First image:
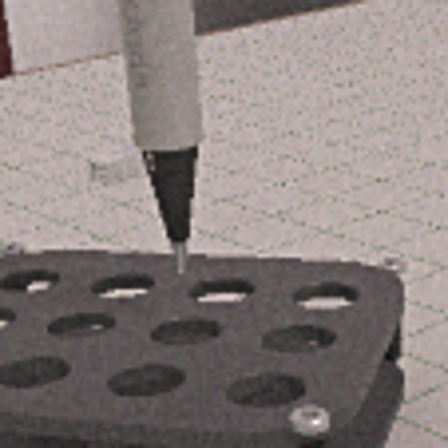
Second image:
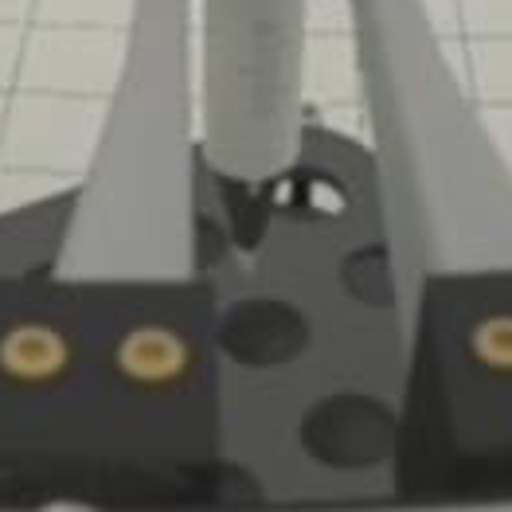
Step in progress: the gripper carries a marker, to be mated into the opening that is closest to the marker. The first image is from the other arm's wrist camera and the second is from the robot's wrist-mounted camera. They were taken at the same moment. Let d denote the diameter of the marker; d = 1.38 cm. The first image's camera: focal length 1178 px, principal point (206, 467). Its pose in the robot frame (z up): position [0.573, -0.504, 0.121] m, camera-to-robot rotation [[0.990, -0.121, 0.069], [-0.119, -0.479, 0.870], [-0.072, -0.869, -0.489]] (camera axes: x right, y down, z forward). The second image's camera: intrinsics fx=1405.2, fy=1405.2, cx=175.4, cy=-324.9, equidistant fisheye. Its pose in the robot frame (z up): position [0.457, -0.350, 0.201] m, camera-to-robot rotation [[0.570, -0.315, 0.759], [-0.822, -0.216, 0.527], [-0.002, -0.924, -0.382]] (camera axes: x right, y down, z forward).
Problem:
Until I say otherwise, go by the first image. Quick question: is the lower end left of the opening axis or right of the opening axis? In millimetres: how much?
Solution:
0.2 mm right

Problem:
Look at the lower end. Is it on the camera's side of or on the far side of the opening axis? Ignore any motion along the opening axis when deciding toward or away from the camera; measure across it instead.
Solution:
Far side

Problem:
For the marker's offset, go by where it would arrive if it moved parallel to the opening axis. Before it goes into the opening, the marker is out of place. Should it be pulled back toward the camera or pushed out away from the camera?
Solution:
Pulled back

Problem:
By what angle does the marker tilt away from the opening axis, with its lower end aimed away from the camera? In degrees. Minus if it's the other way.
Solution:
0
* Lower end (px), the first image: (182, 271)
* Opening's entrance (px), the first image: (186, 330)
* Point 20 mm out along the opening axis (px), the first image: (178, 238)
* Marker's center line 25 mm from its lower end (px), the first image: (170, 151)
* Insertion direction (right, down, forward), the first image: [0.07, 0.87, 0.49]
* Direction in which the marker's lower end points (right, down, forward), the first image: [0.09, 0.87, 0.49]
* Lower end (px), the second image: (246, 271)
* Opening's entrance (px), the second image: (262, 330)
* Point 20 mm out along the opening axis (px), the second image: (267, 245)
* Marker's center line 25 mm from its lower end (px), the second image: (250, 157)
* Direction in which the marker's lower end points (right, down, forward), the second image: [0.01, 0.92, 0.39]
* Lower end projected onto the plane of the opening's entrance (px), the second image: (244, 319)
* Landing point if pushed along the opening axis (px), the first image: (186, 323)
